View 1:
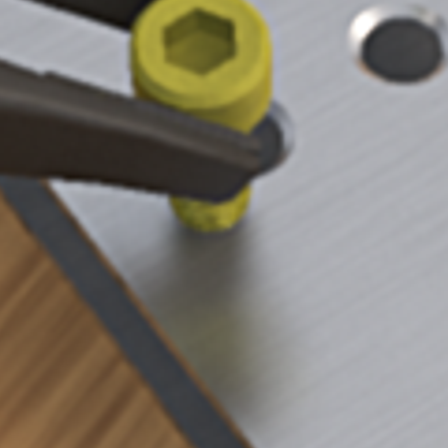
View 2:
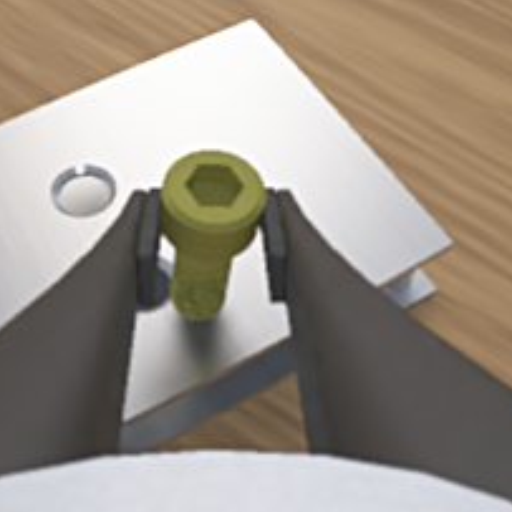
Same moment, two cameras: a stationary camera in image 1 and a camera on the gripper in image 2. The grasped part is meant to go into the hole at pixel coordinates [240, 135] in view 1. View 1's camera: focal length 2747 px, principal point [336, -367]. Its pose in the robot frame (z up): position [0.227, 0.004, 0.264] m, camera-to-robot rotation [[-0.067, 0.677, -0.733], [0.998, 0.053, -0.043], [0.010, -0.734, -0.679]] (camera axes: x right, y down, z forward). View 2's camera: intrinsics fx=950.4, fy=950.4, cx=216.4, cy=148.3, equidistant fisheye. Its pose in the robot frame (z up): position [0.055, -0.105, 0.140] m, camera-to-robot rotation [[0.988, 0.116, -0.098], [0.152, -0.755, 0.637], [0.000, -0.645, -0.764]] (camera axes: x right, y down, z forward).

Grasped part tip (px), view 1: [209, 195]
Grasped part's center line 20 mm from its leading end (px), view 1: [203, 102]
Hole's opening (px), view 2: [142, 282]
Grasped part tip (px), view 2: [197, 296]
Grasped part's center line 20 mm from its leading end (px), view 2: [207, 232]
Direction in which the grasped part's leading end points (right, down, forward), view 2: [-0.09, 0.63, 0.77]
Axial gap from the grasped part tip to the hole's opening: 2.1 mm
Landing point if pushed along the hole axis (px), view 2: [197, 302]
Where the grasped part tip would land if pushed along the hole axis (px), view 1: [210, 206]
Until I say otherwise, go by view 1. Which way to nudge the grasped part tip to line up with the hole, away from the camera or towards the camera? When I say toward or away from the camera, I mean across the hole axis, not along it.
Away
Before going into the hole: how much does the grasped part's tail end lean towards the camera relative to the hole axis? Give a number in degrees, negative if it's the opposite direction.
5
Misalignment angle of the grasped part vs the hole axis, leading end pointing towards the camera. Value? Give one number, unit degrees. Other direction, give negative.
-5
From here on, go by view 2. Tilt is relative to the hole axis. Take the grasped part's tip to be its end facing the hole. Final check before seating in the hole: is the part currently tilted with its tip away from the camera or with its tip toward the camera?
It is tilted with its tip 2° away from the camera.
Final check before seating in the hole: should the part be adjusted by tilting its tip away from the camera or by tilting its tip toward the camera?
It should be adjusted by tilting its tip 2° toward the camera.
